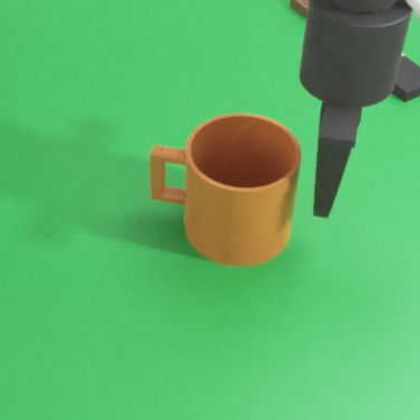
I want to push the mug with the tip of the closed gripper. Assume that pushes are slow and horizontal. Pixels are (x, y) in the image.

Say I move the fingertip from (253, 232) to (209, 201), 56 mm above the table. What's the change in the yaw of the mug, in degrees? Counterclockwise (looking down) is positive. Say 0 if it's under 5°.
-30
